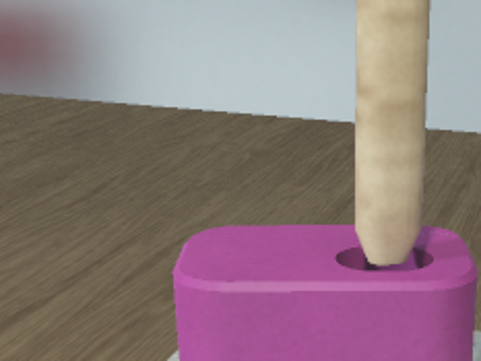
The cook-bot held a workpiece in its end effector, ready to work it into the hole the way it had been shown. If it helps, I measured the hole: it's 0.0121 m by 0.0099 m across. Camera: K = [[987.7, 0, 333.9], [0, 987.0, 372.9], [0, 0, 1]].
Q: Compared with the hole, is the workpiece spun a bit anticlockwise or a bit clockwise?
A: anticlockwise
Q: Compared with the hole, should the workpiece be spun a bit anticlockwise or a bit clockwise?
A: clockwise
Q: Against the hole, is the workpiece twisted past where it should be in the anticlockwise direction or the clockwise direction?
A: anticlockwise
